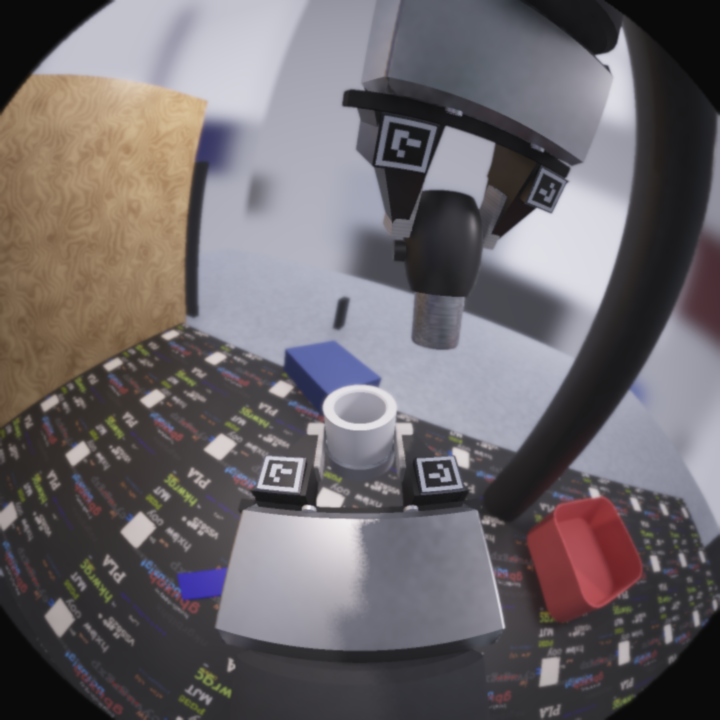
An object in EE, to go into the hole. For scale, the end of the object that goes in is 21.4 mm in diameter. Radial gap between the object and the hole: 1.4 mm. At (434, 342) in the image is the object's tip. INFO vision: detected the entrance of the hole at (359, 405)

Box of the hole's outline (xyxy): [333, 390, 386, 422]
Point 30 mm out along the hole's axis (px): (359, 345)
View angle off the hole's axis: 52.4 deg
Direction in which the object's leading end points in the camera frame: [-0.02, 0.93, 0.37]
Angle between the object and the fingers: 32.3 deg
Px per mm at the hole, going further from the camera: 1.4
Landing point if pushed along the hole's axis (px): (427, 394)
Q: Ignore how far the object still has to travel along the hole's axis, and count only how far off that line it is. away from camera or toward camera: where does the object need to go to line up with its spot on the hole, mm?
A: toward camera, 12.8 mm
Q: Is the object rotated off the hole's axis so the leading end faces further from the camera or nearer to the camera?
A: Nearer
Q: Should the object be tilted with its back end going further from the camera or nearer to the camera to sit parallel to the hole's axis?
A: Nearer
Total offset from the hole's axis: 33.6 mm
